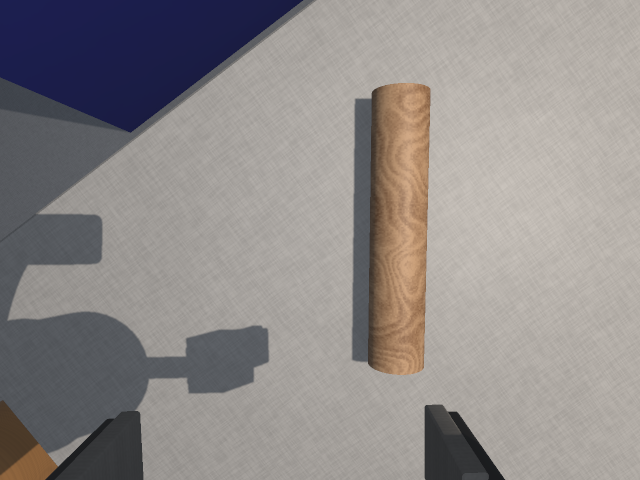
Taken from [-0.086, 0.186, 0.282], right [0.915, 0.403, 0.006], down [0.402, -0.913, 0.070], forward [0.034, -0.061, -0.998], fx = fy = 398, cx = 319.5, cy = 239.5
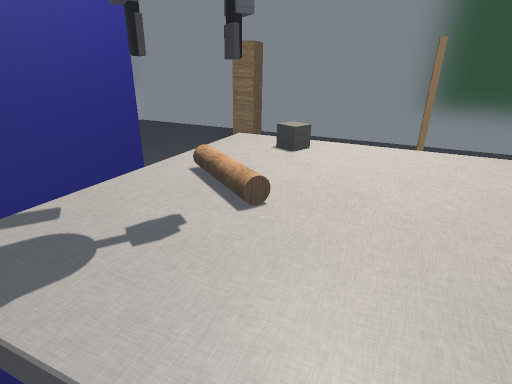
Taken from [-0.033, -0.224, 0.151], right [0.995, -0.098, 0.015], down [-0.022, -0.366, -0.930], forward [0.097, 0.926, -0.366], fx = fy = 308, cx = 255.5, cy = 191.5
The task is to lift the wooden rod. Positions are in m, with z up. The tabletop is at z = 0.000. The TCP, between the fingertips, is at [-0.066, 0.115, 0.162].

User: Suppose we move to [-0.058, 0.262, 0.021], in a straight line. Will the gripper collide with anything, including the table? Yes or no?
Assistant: No

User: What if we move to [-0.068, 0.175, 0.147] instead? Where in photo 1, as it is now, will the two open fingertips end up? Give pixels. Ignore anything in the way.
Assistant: [223, 264] and [481, 259]

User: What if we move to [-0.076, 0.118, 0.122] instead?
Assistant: [164, 375] and [378, 371]

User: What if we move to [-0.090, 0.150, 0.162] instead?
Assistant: [112, 317] and [400, 312]

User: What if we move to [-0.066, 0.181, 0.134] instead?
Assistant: [241, 248] and [477, 243]
